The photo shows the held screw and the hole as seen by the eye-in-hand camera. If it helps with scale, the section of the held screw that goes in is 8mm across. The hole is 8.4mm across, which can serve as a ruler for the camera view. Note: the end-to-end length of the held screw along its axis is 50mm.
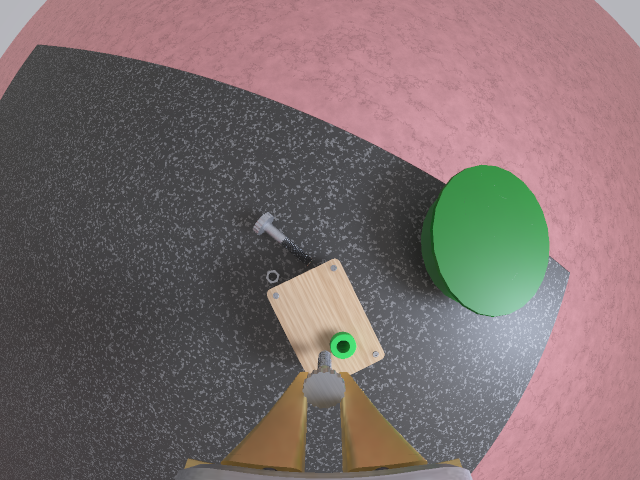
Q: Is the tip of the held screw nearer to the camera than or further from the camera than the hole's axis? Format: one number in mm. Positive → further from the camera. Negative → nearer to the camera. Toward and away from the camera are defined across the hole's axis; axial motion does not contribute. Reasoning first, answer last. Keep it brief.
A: Tip at (324, 356), hole at (343, 346)
Gap along the axis ≈ 1.5 mm
Pushed straight in, it lands at (324, 355)
Its miss has a component of 5.1 px further from the camera
Scale that way ≈ 1.51 px/mm
Offset = 5.1 / 1.51 = 3.4 mm
Answer: 3.4
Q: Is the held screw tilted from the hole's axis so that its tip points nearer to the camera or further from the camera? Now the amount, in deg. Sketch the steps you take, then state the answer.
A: If it were straight, the held screw would be seen about 16° from end-on
It's seen about 19° from end-on
Its rear end leans 19 - 16 = 3° further from the camera, so its tip points nearer to the camera
Answer: 3 degrees nearer
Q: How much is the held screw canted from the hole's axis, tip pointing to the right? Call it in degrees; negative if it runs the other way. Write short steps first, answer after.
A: Tip at (324, 356)
50 mm back along its center line: (324, 390)
If it were straight, that would be at (326, 386)
The difference has a component of 3.4 px to the left
At about 2.25 px/mm, that's 3.4 / 2.25 = 1.5 mm
Its rear end leans asin(1.5 / 50) = 2° that way, so its tip points to the right
Answer: 2
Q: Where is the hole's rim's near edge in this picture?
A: (342, 340)
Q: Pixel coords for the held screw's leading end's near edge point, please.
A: (323, 350)
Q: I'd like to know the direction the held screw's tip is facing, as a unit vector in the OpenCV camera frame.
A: [0.04, 0.10, 0.99]
